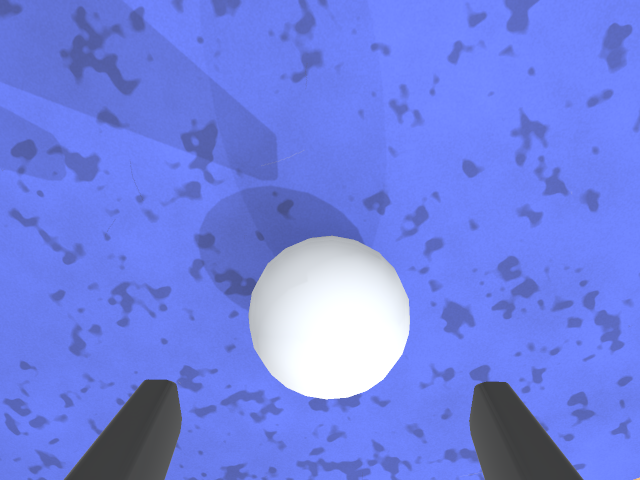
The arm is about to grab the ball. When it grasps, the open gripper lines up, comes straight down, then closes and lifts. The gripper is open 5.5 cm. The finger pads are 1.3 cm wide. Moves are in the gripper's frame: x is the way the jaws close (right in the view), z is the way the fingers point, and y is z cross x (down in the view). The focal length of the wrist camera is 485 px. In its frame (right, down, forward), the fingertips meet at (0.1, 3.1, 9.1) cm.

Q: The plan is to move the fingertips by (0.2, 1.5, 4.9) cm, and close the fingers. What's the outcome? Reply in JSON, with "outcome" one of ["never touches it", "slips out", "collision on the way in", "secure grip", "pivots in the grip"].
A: {"outcome": "secure grip"}
